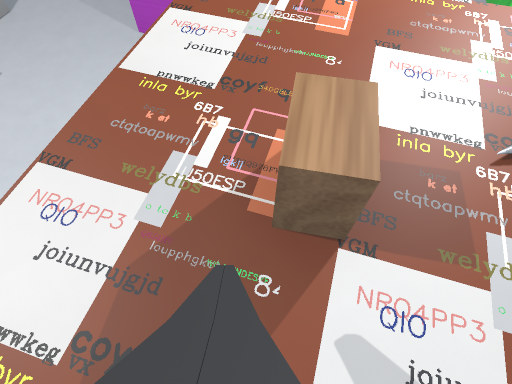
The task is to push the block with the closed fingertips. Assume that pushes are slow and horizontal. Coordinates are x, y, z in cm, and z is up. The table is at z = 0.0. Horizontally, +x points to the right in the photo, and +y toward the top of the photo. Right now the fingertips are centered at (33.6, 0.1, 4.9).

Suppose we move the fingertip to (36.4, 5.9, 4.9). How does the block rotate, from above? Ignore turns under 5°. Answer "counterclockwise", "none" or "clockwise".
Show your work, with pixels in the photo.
The push goes from (225, 273) to (290, 150).
In the photo, it goes mostly up.
The center of mass is at (321, 159). Projected to the push's height, it's at (328, 134).
The push's line passes left of the center of mass.
Pushing up, left of the center of mass, turns it clockwise.
Answer: clockwise

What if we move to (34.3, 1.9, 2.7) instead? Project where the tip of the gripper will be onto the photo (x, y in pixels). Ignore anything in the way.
(245, 249)

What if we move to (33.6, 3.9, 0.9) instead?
(234, 226)

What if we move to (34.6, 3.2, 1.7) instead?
(252, 232)
